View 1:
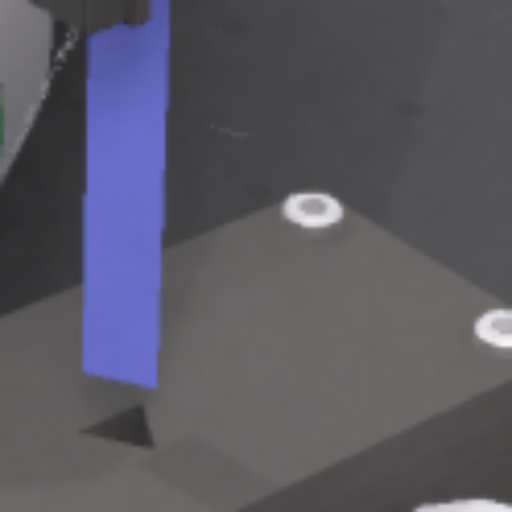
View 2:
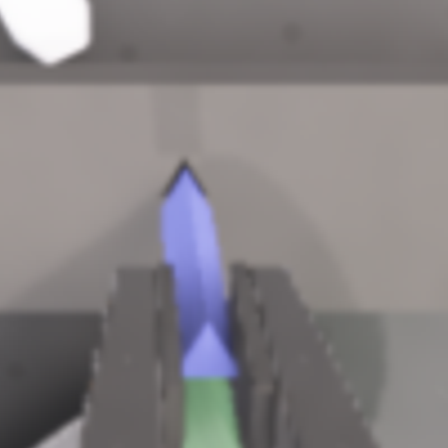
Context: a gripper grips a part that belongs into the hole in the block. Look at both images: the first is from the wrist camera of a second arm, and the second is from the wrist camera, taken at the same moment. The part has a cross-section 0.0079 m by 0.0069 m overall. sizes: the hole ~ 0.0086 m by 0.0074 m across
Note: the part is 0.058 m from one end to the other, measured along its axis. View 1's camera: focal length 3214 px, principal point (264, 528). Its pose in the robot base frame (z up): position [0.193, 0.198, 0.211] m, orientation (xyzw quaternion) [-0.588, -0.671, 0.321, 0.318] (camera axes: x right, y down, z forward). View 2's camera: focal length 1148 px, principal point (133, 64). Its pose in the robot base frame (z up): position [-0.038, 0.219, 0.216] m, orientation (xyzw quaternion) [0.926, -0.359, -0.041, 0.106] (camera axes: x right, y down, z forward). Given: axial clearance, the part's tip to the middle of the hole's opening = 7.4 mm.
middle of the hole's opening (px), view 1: (125, 428)
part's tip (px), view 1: (127, 368)
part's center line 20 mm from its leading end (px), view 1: (132, 197)
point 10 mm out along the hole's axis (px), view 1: (127, 346)
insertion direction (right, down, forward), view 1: [-0.05, 0.80, 0.59]
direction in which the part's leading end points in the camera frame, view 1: [-0.05, 0.80, 0.59]
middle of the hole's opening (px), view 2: (183, 183)
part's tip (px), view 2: (185, 197)
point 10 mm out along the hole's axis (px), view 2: (186, 202)
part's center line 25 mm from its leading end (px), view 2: (193, 254)
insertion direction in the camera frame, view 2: [0.00, -0.23, 0.97]
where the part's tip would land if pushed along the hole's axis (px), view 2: (183, 182)
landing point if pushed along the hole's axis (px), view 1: (125, 428)

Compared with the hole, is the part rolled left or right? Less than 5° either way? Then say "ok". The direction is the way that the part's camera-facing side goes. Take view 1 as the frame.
ok

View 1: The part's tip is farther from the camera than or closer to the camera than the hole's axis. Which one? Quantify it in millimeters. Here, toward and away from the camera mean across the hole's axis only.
0.1 mm closer

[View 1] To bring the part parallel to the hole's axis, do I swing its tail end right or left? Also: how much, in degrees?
0°

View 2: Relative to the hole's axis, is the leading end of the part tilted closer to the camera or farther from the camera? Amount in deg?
0°
